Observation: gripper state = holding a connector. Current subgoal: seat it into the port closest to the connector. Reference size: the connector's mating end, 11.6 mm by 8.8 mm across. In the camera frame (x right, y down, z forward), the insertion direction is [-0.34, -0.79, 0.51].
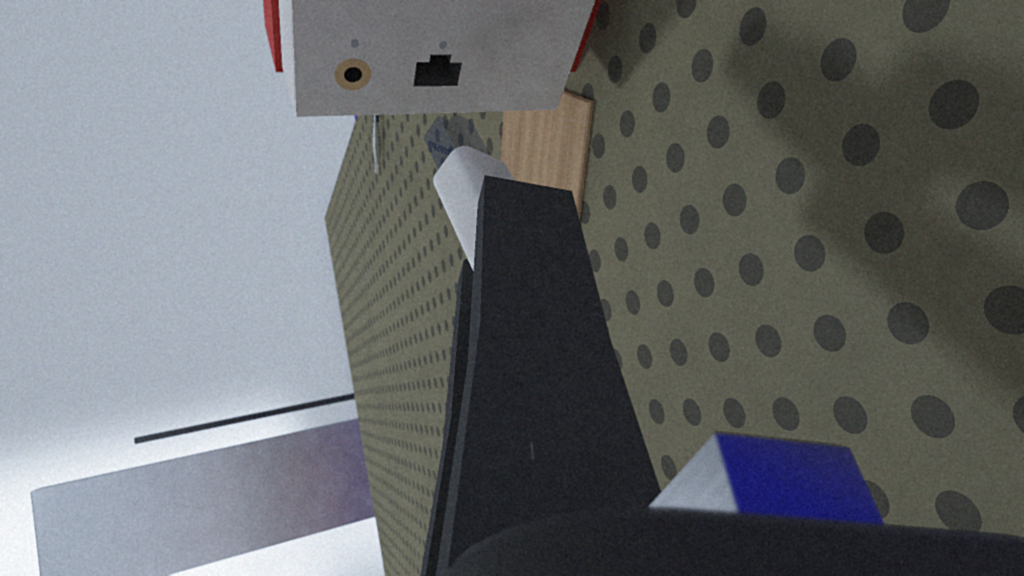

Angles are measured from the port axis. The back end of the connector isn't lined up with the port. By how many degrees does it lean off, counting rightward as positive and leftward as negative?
+2.4°
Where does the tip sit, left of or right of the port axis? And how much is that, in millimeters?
3.3 mm left
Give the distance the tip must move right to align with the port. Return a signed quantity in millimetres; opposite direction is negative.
3.3
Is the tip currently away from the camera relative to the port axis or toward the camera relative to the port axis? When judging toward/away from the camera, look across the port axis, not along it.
Toward
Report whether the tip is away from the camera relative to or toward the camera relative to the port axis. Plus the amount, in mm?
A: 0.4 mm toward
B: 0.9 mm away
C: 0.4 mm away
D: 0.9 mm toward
D
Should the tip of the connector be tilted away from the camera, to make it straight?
No
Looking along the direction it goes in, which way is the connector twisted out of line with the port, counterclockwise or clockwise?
It's twisted 27.1° clockwise out of line.
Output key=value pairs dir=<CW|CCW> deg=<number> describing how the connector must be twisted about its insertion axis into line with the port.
dir=CCW deg=27.1
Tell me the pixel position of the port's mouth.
(437, 74)
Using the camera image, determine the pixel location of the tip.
(450, 134)
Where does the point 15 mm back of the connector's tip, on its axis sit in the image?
(469, 173)
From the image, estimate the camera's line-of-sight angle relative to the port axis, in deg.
38.9
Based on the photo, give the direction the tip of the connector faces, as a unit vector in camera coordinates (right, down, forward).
[-0.36, -0.73, 0.59]
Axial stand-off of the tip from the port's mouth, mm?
22.6 mm
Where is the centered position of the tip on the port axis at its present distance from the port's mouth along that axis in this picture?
(463, 131)
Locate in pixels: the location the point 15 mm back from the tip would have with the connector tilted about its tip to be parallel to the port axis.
(469, 178)
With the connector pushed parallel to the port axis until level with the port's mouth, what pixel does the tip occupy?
(424, 77)
